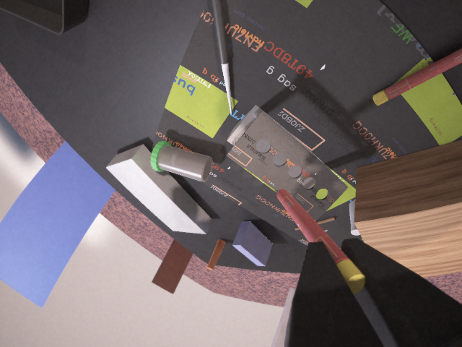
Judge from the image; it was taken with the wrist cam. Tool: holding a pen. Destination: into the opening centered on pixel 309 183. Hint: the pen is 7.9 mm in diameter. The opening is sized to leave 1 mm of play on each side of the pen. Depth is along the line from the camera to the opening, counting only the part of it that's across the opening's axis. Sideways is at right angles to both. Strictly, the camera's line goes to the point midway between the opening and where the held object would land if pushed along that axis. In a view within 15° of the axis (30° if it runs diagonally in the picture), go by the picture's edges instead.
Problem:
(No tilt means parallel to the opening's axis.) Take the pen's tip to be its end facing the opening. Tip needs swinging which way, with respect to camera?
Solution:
Toward the camera.
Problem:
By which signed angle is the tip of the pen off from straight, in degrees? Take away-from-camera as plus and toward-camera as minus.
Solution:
+7°
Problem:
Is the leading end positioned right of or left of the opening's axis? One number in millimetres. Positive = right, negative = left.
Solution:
-21.4
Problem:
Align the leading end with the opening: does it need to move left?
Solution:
no
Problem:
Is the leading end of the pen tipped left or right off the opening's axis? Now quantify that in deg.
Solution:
7 deg left
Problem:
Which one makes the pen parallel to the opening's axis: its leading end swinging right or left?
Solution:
right
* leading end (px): (278,190)
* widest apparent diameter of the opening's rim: 14 px
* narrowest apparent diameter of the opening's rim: 12 px
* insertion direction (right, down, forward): [0.00, -0.37, 0.93]
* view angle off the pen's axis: 21 deg
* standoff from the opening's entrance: 2.3 mm
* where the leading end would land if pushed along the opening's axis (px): (278,188)
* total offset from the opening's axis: 23.3 mm
